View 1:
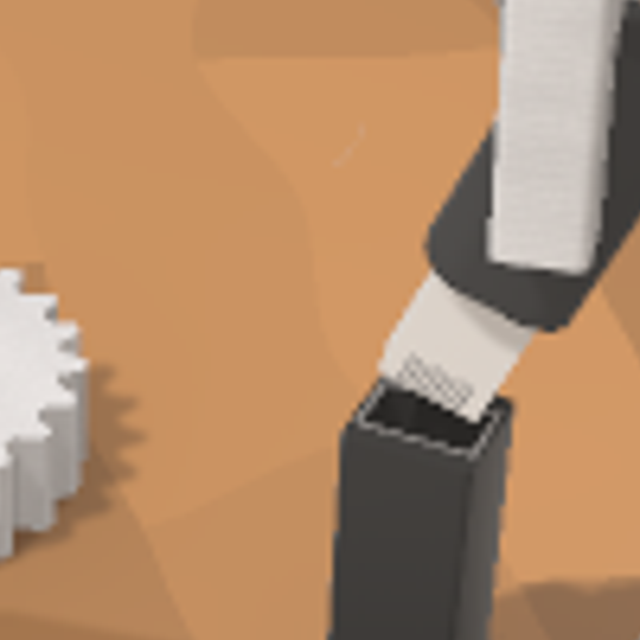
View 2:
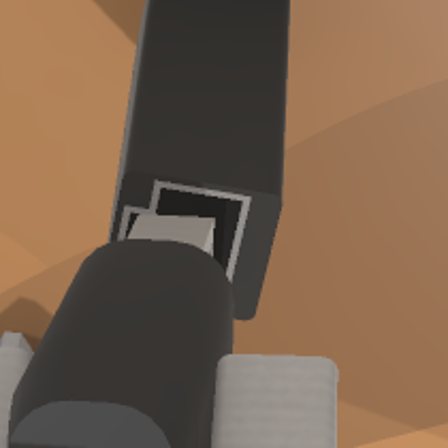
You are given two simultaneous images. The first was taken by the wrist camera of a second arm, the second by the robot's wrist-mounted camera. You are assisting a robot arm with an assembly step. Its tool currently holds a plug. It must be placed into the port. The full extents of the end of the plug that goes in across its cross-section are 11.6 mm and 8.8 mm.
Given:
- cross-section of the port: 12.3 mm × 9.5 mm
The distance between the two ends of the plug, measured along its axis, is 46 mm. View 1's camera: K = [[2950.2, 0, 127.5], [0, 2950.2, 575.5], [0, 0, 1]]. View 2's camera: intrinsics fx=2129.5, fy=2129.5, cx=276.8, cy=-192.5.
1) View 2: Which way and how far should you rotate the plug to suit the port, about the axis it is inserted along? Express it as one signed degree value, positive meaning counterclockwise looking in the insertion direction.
-10°

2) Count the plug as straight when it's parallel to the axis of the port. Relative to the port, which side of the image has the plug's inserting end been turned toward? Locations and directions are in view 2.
Right

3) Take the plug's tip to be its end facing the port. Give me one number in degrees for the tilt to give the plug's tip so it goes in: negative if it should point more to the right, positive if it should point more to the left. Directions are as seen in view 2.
+5°

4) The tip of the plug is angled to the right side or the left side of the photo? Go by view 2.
It is angled to the right side.

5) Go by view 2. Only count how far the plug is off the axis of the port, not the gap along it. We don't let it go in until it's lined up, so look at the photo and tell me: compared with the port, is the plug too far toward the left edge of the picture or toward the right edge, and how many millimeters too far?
Toward the left edge, 1 mm

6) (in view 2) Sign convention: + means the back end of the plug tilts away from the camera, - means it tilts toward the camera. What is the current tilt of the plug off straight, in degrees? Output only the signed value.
-22
